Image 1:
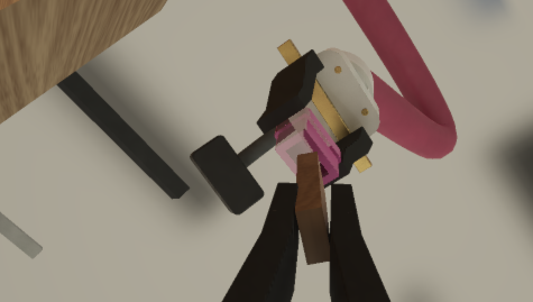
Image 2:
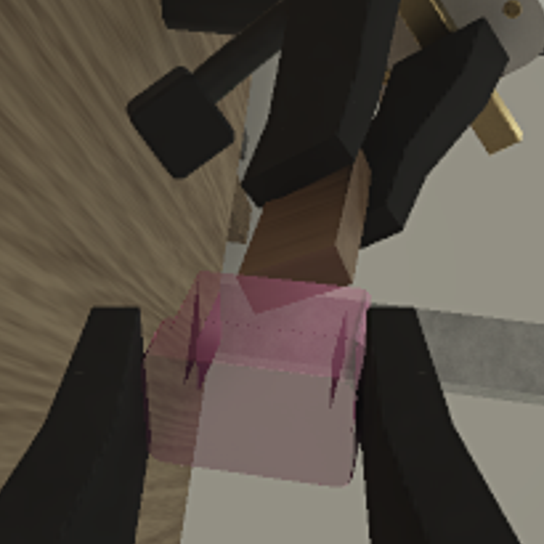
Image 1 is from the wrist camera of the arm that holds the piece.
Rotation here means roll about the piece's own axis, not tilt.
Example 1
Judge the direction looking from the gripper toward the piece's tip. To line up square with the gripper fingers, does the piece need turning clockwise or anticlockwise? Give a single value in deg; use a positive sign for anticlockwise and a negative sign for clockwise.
-11

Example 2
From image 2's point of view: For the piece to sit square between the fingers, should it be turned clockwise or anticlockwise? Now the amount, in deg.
11 deg anticlockwise

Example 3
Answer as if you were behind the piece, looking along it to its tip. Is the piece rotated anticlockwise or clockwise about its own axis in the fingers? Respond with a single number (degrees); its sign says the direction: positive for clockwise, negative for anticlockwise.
-11

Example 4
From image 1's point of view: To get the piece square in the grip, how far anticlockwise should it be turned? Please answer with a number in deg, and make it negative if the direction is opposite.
-11
